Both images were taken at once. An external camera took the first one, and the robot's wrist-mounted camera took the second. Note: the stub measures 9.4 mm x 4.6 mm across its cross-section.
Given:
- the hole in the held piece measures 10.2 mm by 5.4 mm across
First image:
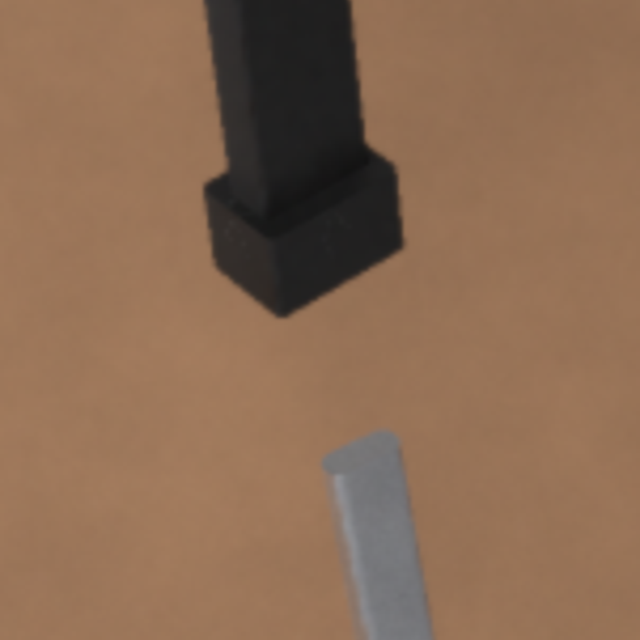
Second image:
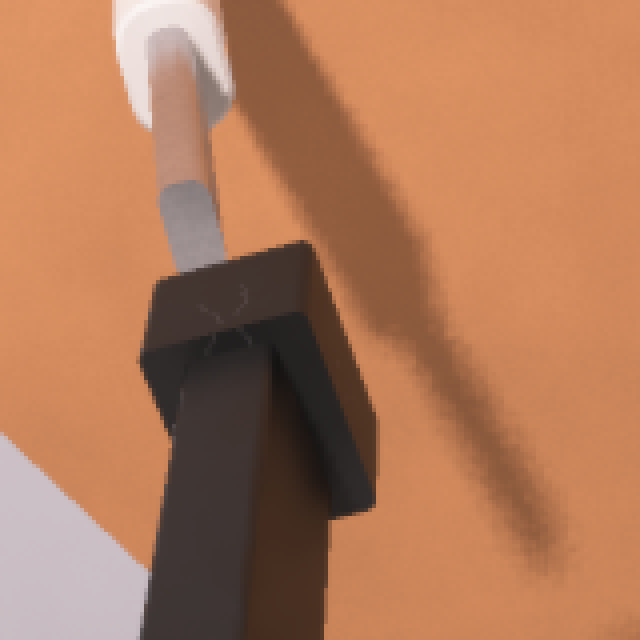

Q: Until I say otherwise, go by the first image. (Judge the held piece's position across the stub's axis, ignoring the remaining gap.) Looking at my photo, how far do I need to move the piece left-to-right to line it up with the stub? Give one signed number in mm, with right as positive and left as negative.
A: +1.7 mm

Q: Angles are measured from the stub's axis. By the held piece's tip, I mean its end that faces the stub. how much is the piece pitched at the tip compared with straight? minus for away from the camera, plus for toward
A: -7°

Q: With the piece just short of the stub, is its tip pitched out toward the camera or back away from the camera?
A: Back away from the camera

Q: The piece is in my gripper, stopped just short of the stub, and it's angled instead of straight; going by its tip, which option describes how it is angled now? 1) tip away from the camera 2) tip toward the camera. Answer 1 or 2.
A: 1

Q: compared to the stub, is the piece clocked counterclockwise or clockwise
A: counterclockwise

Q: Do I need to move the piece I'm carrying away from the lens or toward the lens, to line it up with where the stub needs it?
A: I need to move it toward the lens.

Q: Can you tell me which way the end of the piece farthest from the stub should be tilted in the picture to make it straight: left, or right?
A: Left

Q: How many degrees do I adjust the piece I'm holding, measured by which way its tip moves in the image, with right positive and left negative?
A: 3°
